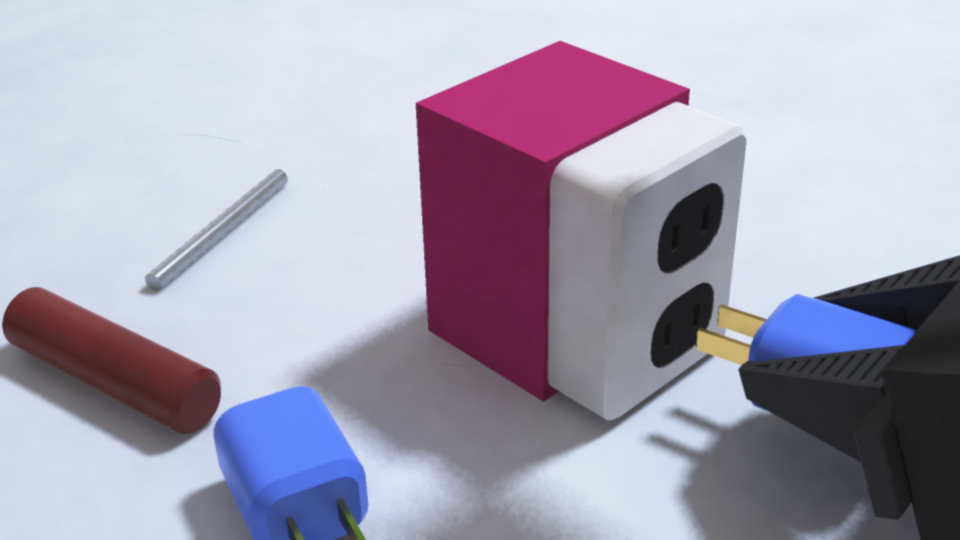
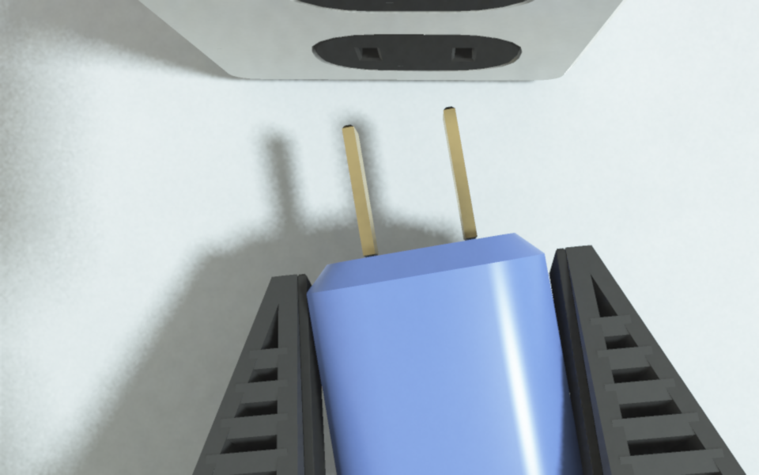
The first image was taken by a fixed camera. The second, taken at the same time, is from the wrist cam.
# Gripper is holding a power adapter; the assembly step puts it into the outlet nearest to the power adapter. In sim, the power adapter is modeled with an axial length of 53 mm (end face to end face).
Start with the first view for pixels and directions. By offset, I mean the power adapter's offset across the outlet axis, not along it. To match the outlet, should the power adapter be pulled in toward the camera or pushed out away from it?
Pushed out
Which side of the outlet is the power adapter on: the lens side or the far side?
the lens side
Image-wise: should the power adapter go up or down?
Down
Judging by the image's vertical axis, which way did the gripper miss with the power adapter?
Up
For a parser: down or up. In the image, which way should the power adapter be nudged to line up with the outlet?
down
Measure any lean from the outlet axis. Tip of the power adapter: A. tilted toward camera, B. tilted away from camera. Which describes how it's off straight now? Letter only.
A
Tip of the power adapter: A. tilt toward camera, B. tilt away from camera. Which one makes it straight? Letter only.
B
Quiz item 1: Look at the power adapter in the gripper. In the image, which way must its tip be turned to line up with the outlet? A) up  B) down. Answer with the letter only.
A
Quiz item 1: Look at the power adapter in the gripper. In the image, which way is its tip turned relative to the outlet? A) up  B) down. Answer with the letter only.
B
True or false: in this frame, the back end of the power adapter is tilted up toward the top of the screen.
True
